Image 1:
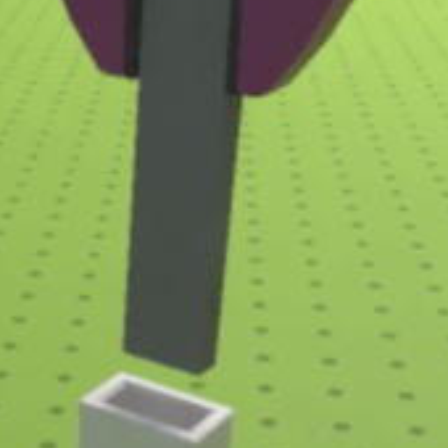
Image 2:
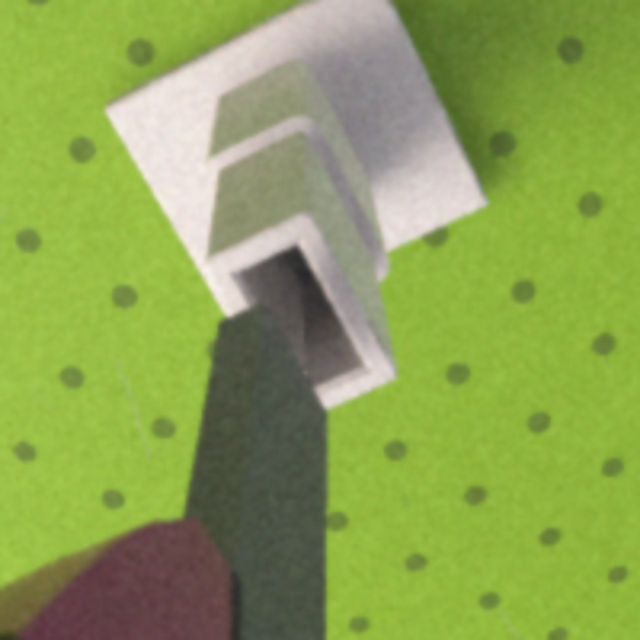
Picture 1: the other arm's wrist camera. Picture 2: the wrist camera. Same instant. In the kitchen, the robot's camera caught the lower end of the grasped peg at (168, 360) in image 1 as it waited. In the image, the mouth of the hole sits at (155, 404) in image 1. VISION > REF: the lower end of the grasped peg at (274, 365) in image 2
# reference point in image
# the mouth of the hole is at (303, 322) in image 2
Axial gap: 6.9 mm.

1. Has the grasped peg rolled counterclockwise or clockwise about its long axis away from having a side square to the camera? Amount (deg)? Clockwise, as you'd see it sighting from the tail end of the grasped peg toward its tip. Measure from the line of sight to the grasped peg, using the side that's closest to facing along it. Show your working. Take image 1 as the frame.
Across its tip, its midline runs from (130, 348) to (207, 372)
Square to the camera, that would run from (123, 356) to (213, 363)
So it's rolled about 30° clockwise
Answer: 30 deg clockwise
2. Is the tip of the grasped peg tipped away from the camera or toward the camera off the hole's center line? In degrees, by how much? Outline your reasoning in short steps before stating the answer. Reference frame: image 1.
If it were straight, the grasped peg would be seen about 63° from end-on
It's seen about 65° from end-on
Its tail end leans 65 - 63 = 2° away from the camera, so its tip points toward the camera
Answer: 2 deg toward
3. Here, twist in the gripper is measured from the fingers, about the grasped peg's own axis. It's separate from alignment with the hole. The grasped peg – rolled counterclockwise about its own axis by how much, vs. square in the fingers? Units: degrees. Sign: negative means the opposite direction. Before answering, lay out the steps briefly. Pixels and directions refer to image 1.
Across its tip, its midline runs from (130, 348) to (207, 372)
Square in the fingers, that would run from (130, 348) to (207, 372)
So it's rolled about 0°
Answer: 0
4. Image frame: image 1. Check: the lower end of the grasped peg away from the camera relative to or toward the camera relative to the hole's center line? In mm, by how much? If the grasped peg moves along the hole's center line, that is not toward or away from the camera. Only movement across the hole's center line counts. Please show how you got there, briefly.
Image 1: tip at (168, 360), hole at (155, 404)
Image 2: tip at (274, 365), hole at (303, 322)
Let g be the gap along the axis, d the offset away from image 1's camera, and s the offset to the right in image 1
s ≈ 1.8 mm
In image 1 it looks 7.5 mm out along the axis: 0.87 g + 0.49 d = 7.5
In image 2 it looks -3.3 mm across the axis (right is positive): -0.58 d - 0.82 s = -3.3
Solving: g = 6.8 mm, d = 3.1 mm
Answer: 3.1 mm away
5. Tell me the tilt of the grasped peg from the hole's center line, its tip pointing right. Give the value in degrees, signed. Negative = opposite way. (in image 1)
-1
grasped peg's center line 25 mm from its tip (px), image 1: (179, 215)
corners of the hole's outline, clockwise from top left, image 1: (100, 398), (125, 382), (210, 410), (187, 428)
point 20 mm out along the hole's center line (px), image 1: (160, 295)
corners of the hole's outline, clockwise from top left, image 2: (238, 274), (298, 245), (365, 368), (307, 394)
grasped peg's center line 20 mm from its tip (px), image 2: (265, 472)
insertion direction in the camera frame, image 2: [0.04, -0.41, 0.91]
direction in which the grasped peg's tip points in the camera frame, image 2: [0.08, -0.42, 0.90]
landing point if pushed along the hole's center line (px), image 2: (274, 336)
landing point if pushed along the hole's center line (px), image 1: (166, 395)
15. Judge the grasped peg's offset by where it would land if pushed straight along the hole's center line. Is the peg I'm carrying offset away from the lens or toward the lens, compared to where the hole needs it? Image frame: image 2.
It's offset away from the lens.
